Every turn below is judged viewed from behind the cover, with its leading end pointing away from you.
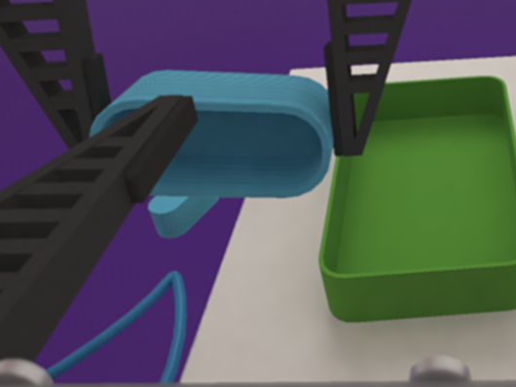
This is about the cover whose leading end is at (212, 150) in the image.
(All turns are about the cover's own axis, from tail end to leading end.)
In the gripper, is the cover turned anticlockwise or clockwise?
Anticlockwise
